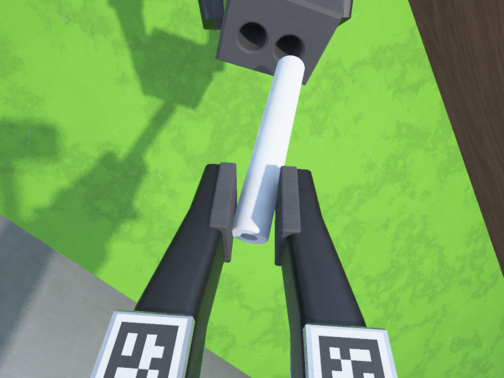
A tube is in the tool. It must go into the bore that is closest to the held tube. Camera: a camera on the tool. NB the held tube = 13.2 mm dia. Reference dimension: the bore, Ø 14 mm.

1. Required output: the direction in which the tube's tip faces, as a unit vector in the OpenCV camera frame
[0.23, -0.85, 0.47]
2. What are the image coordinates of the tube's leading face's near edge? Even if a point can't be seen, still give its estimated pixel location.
(290, 55)
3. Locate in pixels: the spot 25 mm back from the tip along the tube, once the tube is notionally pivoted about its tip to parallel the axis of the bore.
(291, 104)
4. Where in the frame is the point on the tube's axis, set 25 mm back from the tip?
(281, 105)
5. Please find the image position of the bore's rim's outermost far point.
(288, 62)
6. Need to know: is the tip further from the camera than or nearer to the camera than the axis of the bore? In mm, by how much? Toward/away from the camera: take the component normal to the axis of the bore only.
1 mm further
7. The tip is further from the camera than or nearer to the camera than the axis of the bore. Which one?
Further
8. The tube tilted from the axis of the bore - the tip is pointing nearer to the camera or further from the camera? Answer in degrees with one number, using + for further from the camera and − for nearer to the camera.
-1
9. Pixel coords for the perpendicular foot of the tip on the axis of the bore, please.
(288, 65)
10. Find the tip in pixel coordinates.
(290, 68)
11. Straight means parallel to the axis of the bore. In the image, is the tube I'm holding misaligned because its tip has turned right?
Yes
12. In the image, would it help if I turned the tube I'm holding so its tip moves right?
No
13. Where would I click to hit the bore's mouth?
(288, 50)
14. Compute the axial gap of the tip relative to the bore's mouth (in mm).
12
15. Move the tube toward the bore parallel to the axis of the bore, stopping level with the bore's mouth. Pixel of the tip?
(290, 52)
